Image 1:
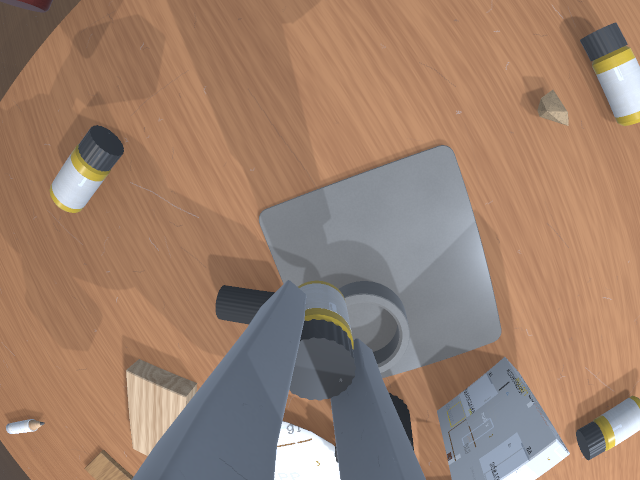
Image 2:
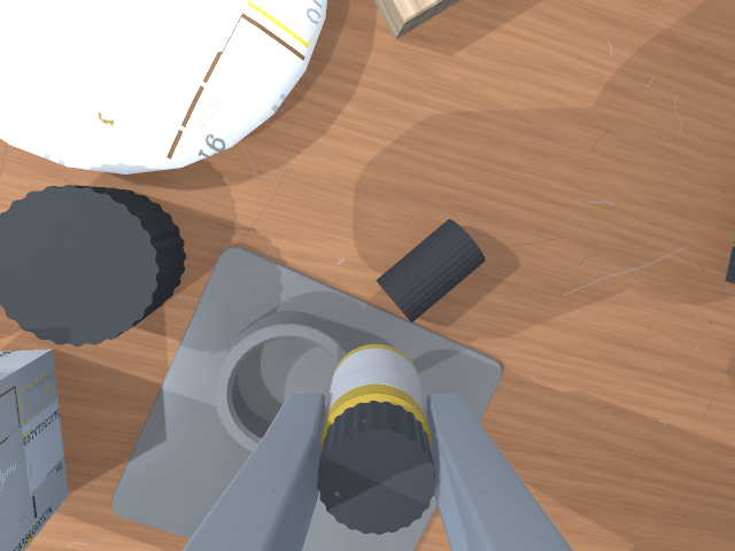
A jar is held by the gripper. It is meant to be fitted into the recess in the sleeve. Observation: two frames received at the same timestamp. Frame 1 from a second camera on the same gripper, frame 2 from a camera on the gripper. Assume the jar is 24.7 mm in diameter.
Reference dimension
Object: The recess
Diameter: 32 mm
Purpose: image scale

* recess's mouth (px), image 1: x=363, y=337
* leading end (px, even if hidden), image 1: x=316, y=306
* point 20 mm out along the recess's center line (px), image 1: x=362, y=360
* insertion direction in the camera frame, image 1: [0.15, -0.18, 0.97]
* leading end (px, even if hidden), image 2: x=375, y=382
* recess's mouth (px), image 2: x=288, y=393
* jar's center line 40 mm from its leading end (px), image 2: x=376, y=461
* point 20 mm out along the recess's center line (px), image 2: x=286, y=423
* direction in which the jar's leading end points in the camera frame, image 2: [0.00, -0.22, 0.97]
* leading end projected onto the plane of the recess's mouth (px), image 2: x=374, y=379
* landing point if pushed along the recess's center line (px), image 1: x=317, y=304
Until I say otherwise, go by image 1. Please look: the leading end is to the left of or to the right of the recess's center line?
left
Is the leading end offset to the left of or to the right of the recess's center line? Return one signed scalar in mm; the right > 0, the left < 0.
-22.3
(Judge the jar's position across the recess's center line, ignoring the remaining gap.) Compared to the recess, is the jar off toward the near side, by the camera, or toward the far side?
Toward the near side, 11.6 mm.
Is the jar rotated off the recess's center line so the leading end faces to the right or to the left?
left
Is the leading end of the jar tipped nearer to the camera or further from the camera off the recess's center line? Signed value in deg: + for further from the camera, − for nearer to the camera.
-1
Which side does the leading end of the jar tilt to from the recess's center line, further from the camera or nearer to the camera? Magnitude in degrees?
nearer, 1°
